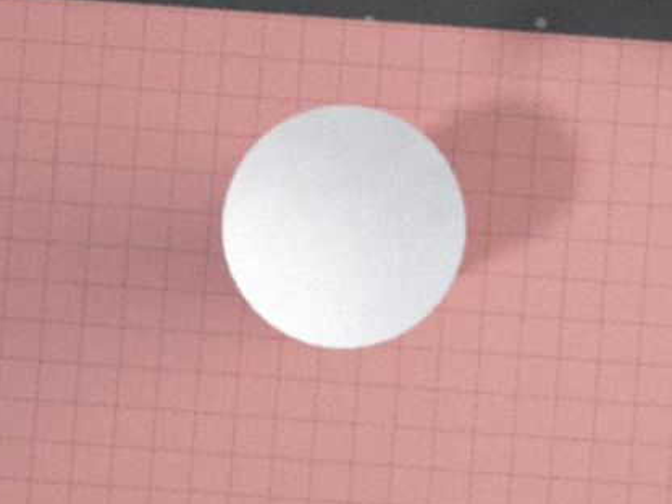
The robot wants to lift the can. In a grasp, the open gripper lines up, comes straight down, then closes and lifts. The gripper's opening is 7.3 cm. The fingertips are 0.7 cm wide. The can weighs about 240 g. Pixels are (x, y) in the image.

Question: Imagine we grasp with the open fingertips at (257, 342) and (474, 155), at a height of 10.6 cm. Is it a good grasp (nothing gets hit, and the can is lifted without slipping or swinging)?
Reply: Yes
